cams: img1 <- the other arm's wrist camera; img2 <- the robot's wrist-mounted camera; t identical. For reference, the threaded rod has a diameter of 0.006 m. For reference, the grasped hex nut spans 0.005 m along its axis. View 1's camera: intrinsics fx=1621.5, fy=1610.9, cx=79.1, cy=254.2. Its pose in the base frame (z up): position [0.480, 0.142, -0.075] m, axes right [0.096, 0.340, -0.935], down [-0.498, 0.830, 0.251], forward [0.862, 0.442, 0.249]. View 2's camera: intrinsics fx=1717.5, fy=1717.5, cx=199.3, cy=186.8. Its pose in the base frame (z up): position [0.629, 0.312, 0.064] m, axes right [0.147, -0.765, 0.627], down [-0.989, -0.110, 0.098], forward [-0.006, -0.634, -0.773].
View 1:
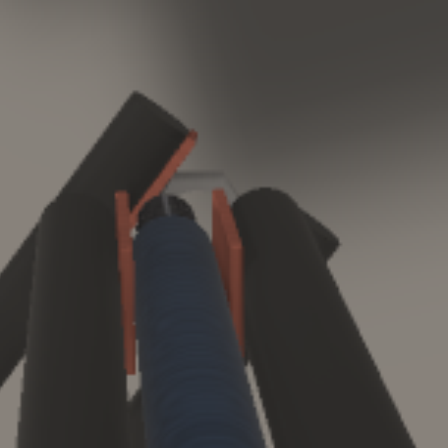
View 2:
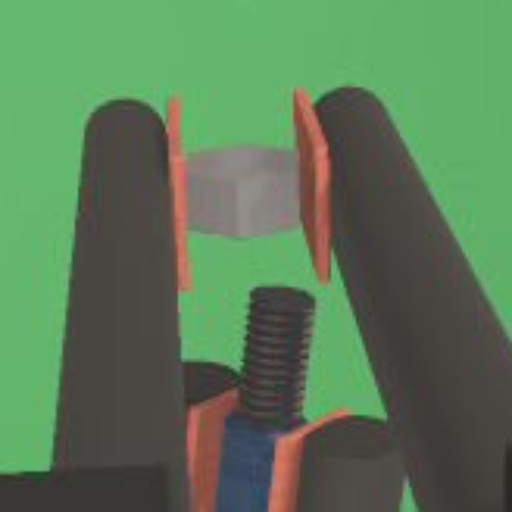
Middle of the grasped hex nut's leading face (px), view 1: (197, 223)
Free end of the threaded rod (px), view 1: (165, 221)
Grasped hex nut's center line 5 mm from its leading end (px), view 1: (198, 216)
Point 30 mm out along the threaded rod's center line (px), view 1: (153, 152)
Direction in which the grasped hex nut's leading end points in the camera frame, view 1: [-0.10, 0.16, -0.98]
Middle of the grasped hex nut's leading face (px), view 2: (243, 219)
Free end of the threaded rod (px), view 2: (283, 295)
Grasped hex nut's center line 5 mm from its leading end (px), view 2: (241, 162)
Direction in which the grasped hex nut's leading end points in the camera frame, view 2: [0.05, 0.95, 0.30]
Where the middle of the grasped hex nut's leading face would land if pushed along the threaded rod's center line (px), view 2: (235, 289)
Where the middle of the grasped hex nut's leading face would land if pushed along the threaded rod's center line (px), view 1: (201, 240)

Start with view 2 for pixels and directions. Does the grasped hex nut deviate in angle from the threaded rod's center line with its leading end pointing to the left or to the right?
Right

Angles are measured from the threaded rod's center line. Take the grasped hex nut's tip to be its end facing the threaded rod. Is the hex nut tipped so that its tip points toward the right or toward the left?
Its tip points toward the right.

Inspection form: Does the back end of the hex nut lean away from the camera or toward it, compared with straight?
The back end leans 4° toward the camera.

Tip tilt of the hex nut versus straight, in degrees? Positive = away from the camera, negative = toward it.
+4°
